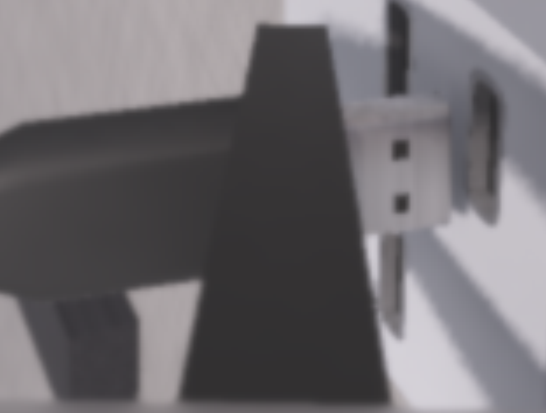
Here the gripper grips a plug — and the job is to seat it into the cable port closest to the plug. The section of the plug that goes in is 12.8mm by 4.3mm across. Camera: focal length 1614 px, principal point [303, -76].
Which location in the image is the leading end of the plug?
[446, 158]

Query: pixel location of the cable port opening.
[484, 147]

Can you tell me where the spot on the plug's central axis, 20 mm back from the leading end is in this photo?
[231, 186]

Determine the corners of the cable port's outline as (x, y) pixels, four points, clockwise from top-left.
[474, 72], [500, 96], [493, 221], [468, 195]

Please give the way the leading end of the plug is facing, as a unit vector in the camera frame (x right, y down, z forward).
[0.98, -0.10, 0.16]

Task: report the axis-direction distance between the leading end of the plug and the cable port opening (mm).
2.2

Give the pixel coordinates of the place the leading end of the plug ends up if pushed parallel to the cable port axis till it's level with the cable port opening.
[467, 152]

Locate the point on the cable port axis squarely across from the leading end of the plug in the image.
[462, 153]

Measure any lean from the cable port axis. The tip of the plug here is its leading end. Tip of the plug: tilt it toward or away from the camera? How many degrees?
Away, 12°

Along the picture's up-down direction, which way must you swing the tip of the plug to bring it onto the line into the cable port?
Upward

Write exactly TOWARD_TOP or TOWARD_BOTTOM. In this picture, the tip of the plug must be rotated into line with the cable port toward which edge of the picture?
TOWARD_TOP

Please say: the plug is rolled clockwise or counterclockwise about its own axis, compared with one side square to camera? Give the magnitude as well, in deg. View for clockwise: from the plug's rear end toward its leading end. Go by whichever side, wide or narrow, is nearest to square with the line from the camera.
32° clockwise

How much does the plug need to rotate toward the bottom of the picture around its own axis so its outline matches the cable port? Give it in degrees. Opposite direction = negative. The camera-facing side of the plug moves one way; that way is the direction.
2

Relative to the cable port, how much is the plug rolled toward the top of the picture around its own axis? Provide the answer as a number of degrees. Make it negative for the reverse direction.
2

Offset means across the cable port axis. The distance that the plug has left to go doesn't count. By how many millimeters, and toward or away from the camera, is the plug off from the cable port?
3.6 mm away from the camera.

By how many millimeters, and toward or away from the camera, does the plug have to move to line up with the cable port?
3.6 mm toward the camera.
